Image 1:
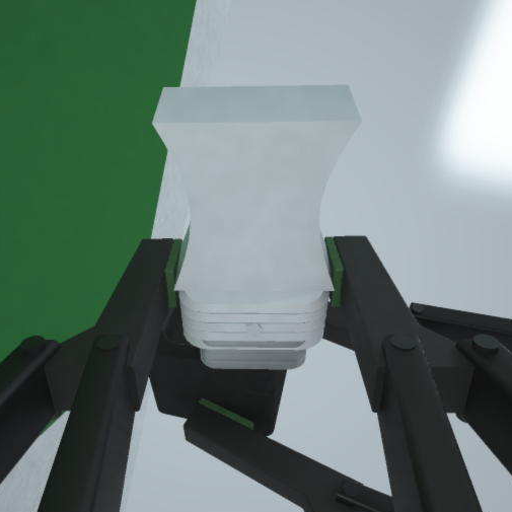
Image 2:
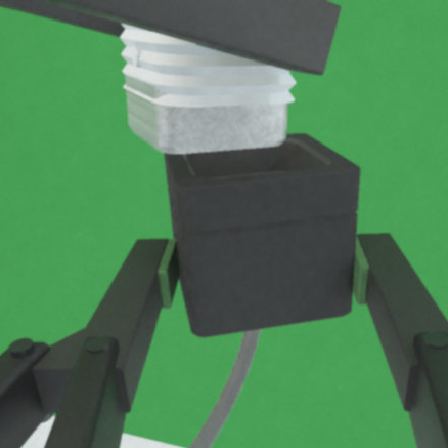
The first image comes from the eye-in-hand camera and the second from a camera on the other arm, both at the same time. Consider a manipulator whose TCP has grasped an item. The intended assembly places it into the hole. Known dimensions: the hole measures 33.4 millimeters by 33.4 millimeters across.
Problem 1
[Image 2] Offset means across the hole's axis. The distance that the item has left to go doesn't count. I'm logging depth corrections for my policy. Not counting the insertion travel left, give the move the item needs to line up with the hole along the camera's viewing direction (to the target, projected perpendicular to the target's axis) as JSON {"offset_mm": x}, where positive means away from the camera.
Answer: {"offset_mm": 16.0}

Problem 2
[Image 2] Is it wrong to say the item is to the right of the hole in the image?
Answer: Yes

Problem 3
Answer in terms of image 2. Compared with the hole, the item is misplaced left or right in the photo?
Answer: Left

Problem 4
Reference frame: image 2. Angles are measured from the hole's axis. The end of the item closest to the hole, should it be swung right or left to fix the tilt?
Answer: It should be swung right.

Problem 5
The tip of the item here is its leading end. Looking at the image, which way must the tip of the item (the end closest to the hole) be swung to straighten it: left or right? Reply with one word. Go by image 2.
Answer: right
